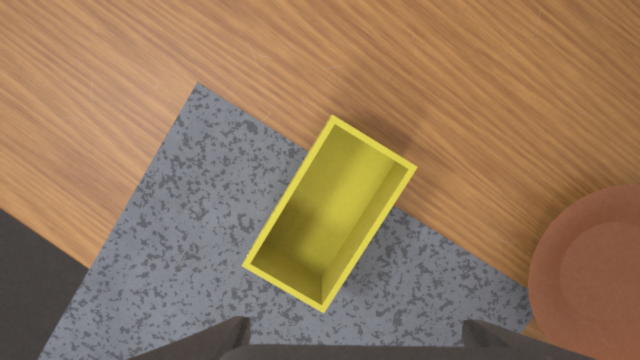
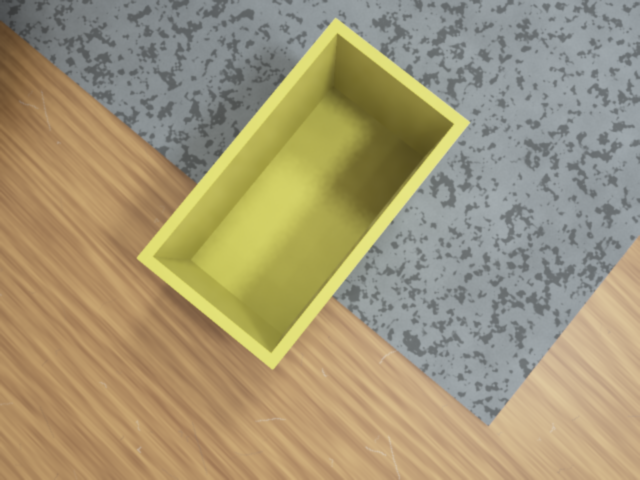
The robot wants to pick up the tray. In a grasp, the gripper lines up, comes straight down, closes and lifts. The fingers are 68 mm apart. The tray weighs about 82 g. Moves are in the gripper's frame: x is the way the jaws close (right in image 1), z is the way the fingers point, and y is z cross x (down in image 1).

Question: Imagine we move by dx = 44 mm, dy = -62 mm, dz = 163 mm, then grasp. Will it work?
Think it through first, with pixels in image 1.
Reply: Open fingertips: (354, 124) and (457, 126)
Their height above the table: 35 mm
Way in: a finger hits the tray at (354, 130).
Answer: No.

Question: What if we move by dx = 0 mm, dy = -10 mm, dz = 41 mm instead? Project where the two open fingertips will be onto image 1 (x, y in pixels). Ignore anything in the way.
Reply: (266, 258) and (432, 260)

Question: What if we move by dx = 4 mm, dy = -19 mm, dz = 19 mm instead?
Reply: (270, 252) and (459, 255)

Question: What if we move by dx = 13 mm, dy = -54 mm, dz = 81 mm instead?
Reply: (301, 144) and (442, 146)
